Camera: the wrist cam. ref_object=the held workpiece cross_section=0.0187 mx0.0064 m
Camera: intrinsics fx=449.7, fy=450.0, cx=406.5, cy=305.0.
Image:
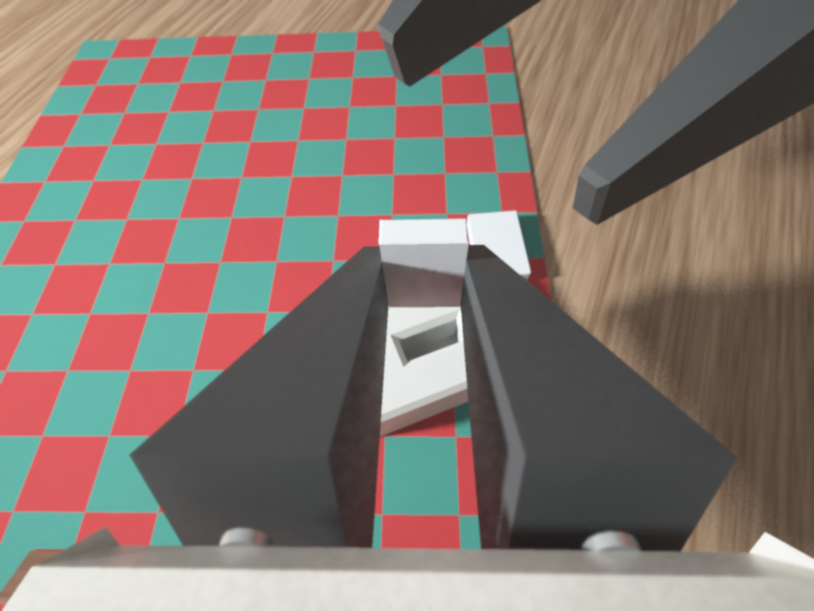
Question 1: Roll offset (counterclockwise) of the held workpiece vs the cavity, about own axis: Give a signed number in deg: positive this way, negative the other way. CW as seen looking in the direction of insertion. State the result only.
-21.8
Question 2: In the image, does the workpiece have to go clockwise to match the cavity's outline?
No.
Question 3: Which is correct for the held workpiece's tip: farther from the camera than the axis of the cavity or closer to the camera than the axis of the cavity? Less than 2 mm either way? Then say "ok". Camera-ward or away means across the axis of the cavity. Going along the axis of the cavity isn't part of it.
ok
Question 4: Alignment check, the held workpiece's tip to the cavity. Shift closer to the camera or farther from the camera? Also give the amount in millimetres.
closer, 1.4 mm
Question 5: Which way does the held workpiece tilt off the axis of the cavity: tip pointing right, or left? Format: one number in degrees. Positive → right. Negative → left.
0.0
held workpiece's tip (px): [424, 297]
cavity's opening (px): [432, 337]
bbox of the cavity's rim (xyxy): [398, 316, 467, 359]
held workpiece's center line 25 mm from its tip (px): [423, 242]
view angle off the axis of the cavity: 24.5 degrees
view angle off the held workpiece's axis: 29.1 degrees
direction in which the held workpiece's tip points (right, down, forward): [0.04, 0.47, 0.88]
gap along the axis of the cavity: 22.6 mm
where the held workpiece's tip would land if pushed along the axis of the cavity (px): [424, 333]
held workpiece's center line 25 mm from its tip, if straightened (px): [423, 242]
